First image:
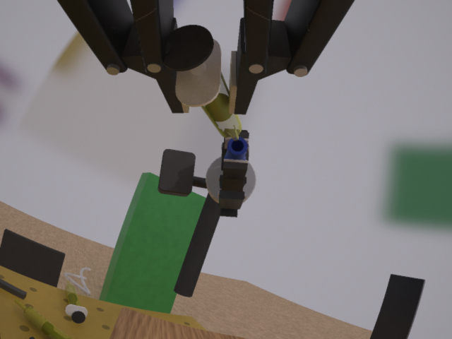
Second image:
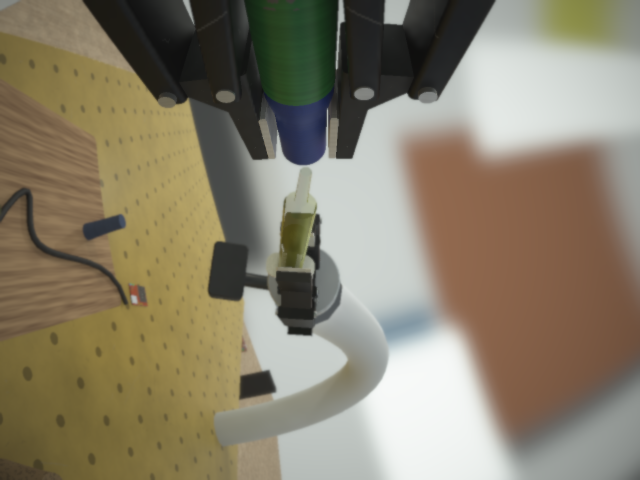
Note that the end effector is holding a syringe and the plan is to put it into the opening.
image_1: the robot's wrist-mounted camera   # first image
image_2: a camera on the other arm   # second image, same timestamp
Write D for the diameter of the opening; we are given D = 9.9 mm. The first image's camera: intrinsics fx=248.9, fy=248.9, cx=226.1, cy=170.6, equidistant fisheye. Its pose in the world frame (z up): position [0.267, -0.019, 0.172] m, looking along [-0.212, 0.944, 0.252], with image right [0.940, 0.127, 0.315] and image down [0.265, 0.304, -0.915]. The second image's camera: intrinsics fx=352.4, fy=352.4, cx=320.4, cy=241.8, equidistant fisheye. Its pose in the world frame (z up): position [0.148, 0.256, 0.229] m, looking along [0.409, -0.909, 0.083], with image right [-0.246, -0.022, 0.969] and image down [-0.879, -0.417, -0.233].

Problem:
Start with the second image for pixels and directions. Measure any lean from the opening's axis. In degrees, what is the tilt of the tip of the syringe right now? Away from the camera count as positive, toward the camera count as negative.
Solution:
+11°

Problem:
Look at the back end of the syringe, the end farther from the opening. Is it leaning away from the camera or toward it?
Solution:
Toward it

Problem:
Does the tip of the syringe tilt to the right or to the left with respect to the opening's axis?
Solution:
right

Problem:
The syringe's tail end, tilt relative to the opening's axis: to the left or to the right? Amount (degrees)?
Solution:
9° left

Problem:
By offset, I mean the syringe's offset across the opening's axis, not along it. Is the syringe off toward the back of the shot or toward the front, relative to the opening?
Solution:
Toward the front

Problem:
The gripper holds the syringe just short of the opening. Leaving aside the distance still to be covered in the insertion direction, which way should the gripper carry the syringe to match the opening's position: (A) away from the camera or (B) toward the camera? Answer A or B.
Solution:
A

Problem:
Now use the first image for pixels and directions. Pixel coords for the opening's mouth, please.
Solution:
(237, 145)

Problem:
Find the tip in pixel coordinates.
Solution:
(235, 137)

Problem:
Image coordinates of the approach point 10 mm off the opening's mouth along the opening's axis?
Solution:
(238, 140)

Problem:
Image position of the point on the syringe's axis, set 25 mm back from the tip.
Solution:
(229, 126)

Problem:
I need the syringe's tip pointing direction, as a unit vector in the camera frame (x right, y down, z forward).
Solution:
[0.18, 0.15, 0.97]

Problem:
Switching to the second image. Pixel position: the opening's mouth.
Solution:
(303, 146)

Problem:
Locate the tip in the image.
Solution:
(306, 171)

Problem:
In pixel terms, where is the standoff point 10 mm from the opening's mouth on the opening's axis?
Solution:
(304, 160)

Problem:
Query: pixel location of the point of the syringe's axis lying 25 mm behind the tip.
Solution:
(300, 205)

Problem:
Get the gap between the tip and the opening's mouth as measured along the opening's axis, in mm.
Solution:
15

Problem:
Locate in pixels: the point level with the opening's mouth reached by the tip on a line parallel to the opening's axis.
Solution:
(304, 152)

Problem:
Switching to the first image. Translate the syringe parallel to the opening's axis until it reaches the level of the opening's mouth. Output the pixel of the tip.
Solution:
(234, 145)
